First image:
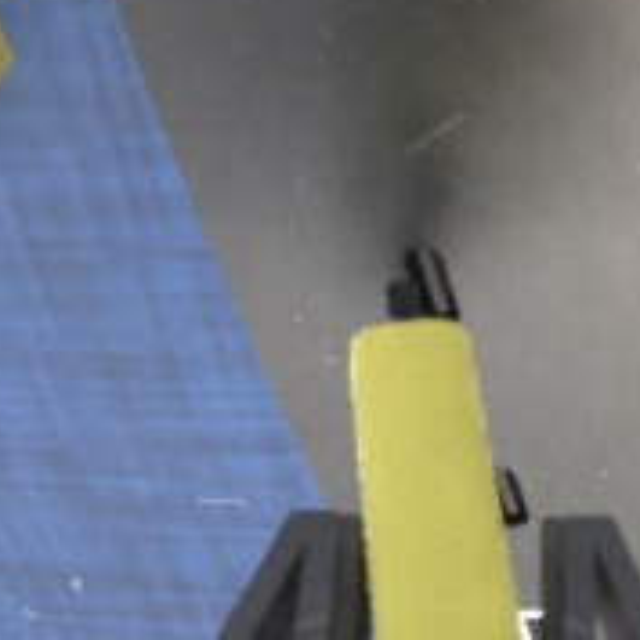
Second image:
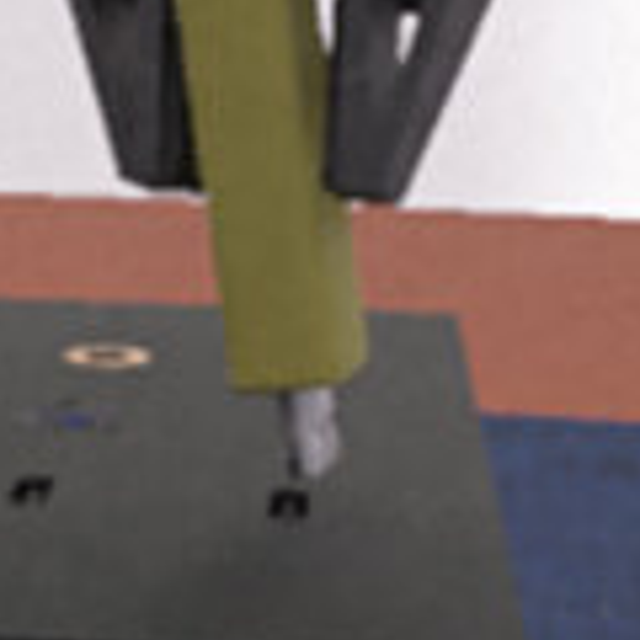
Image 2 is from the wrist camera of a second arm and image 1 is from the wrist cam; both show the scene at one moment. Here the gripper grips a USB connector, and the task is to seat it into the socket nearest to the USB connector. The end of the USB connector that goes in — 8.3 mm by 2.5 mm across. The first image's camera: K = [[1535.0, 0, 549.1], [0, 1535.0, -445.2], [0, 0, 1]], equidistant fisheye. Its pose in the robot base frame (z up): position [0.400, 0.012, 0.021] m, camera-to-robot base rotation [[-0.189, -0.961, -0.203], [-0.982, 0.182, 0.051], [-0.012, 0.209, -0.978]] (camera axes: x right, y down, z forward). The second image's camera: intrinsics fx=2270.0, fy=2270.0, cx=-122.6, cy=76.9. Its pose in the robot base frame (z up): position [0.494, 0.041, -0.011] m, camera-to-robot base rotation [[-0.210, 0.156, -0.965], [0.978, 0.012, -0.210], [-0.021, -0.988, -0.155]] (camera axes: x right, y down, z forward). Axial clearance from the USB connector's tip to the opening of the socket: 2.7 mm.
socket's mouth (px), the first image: (432, 288)
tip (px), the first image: (404, 316)
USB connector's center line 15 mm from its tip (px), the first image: (424, 470)
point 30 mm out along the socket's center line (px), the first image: (405, 614)
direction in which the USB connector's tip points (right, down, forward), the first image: [-0.16, -0.30, 0.94]
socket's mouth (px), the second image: (288, 503)
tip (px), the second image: (315, 469)
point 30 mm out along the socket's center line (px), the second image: (292, 104)
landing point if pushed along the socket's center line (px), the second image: (315, 505)
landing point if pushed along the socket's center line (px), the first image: (406, 291)

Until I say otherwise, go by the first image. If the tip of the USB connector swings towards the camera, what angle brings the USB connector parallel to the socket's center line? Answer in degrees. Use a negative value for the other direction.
0

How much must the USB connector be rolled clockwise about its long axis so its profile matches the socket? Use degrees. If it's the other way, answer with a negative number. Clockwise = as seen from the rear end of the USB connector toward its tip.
-11

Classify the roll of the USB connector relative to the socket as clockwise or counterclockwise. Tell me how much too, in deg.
11° clockwise

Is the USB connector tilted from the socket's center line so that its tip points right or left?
left

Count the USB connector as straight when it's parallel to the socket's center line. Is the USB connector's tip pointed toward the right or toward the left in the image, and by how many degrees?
Toward the left, 9°

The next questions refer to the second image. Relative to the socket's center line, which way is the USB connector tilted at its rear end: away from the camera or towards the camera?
away

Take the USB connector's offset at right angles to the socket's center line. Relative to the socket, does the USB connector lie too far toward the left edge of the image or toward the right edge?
It lies too far toward the right edge.
